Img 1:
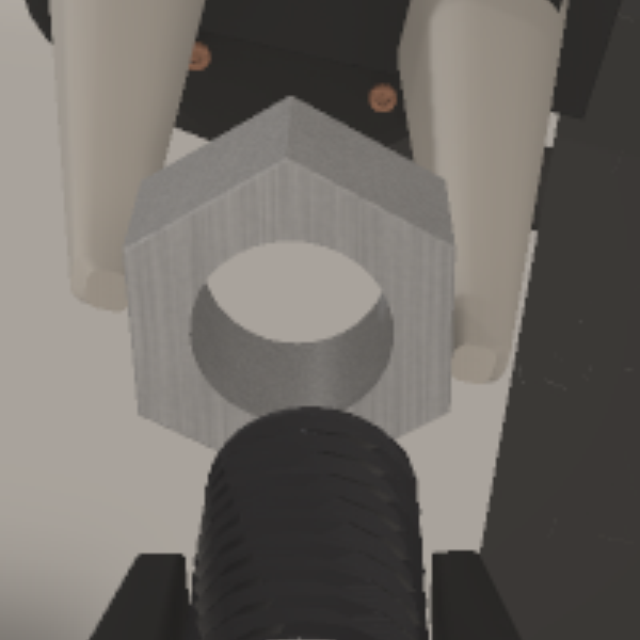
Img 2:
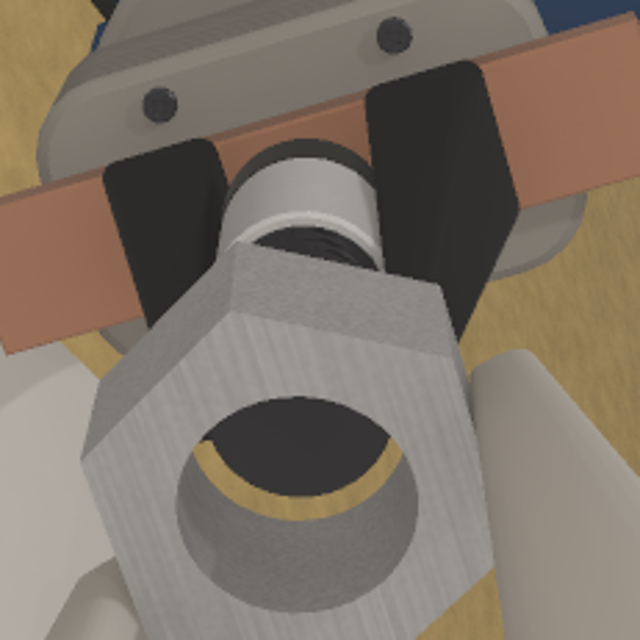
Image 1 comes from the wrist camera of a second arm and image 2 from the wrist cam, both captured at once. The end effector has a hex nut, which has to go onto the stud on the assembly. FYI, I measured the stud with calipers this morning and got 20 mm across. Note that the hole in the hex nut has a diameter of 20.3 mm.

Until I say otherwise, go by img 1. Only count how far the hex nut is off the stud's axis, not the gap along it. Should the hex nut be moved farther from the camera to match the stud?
Yes
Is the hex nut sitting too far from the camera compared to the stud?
No
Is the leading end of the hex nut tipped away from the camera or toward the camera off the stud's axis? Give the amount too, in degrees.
1° toward
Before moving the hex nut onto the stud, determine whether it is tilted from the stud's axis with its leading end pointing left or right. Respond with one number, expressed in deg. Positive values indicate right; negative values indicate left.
0
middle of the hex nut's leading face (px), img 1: [292, 335]
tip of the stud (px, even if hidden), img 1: [311, 491]
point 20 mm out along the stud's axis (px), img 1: [315, 378]
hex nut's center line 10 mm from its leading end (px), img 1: [294, 289]
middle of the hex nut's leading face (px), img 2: [298, 421]
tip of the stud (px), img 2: [299, 414]
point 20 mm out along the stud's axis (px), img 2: [296, 500]
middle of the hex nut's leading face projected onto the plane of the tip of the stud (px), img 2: [300, 351]
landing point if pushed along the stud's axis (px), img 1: [286, 432]
